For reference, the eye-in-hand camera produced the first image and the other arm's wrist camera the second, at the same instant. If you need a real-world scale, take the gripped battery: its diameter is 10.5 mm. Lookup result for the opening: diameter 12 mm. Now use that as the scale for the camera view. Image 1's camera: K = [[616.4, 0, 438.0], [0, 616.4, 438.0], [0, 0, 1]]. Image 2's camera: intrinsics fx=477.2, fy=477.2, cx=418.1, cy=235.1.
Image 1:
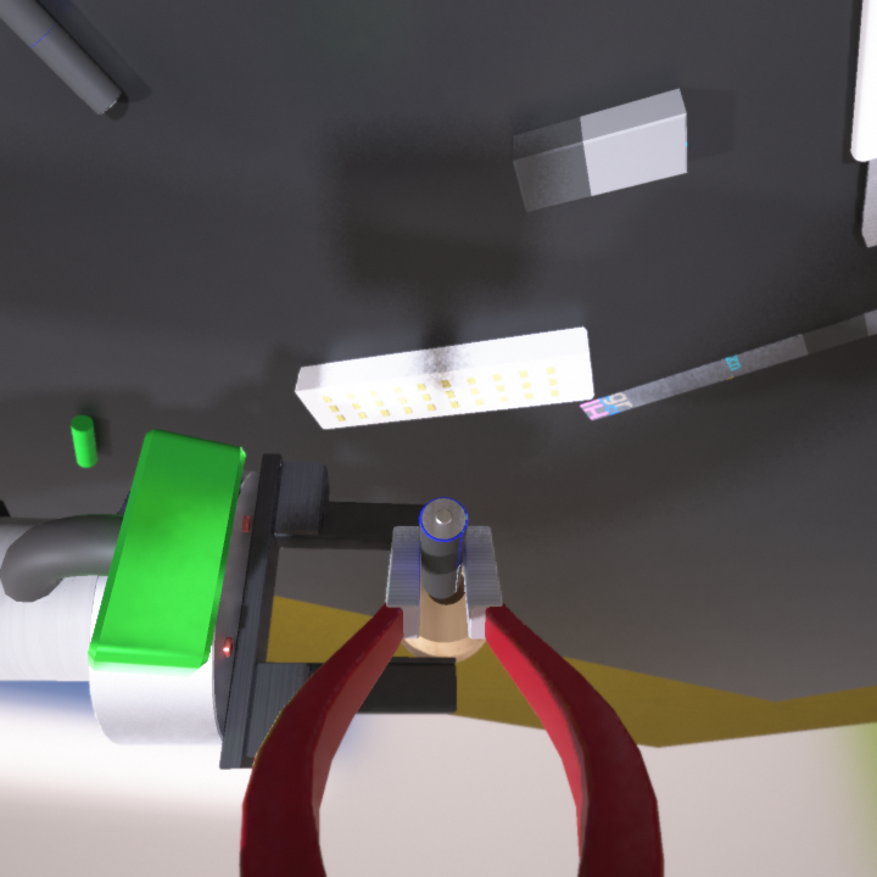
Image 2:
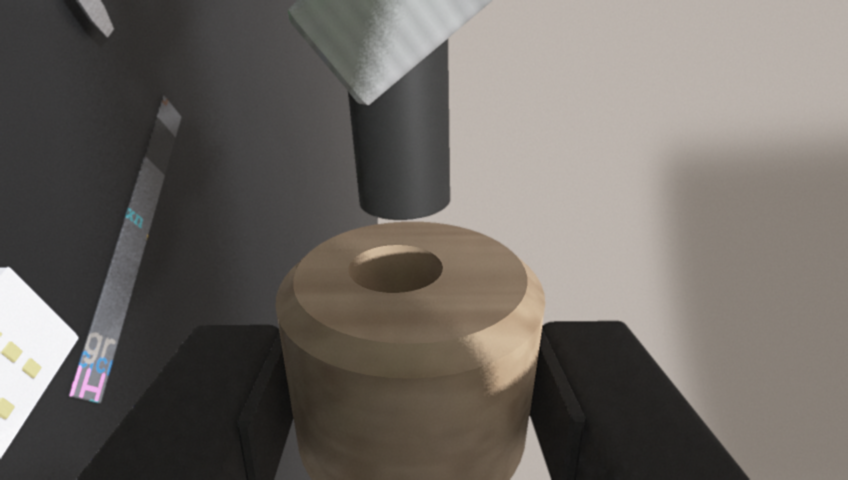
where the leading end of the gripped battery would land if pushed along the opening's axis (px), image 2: [406, 273]
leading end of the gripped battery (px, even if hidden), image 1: [441, 580]
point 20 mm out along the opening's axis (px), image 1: [447, 564]
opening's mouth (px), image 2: [395, 266]
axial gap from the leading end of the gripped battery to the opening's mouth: 9 mm
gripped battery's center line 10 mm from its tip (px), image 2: [400, 116]
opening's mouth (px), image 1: [446, 584]
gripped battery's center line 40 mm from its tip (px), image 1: [443, 525]
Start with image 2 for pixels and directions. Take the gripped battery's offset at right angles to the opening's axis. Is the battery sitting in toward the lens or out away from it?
in
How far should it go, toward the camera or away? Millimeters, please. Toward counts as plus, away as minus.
-2 mm
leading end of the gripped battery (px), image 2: [405, 203]
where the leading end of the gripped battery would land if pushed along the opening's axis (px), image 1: [440, 588]
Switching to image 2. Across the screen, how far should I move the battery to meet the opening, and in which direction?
1 mm to the left
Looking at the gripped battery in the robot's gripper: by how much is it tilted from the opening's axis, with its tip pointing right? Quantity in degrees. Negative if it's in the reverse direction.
+2
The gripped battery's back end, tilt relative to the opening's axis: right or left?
left
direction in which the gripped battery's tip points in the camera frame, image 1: [-0.01, 0.50, 0.86]
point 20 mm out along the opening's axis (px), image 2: [391, 108]
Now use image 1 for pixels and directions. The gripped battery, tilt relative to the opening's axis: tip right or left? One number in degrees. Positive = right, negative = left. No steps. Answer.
0
